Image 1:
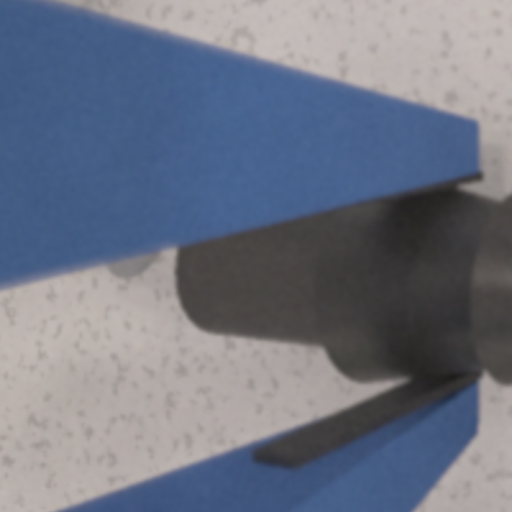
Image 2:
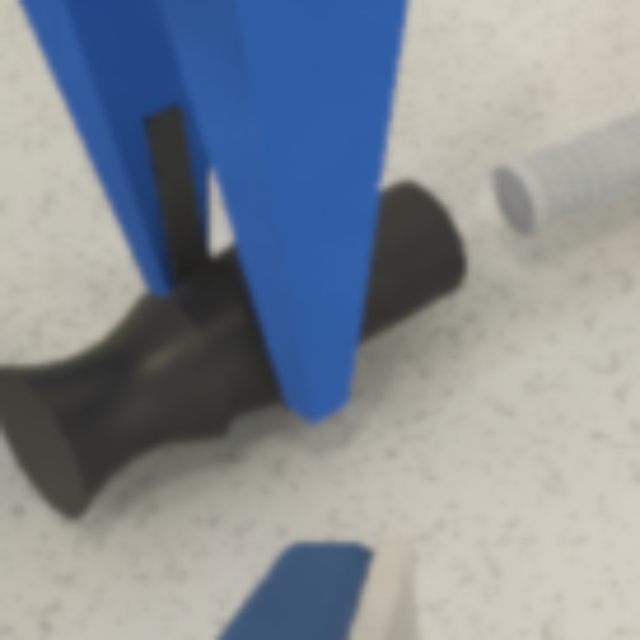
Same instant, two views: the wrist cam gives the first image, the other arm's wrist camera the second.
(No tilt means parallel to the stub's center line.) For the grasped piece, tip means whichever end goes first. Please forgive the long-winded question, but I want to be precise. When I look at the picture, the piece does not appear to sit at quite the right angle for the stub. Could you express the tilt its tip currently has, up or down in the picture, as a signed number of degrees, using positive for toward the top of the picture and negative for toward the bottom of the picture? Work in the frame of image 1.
-7°
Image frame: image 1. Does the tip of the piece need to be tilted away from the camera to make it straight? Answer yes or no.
no
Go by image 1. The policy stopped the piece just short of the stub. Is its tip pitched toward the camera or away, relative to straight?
Its tip is pitched away from the camera.
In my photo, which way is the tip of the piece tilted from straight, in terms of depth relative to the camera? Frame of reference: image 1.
Away from the camera
